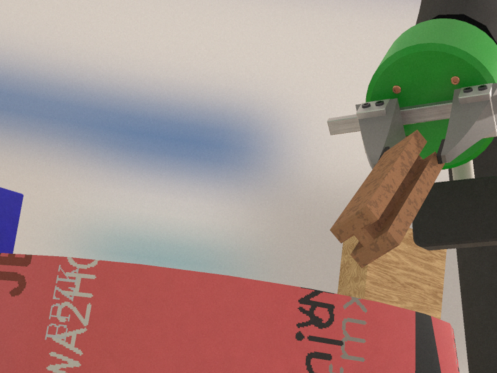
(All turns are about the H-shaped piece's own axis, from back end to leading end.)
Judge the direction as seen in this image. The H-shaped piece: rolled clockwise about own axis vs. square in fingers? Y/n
no

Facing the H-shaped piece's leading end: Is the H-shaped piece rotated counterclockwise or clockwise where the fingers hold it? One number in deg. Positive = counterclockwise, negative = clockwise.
28

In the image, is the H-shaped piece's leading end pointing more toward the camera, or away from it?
toward

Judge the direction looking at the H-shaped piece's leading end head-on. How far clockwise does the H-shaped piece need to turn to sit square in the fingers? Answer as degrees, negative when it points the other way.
28

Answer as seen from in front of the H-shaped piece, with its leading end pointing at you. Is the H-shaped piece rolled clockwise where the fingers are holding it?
no
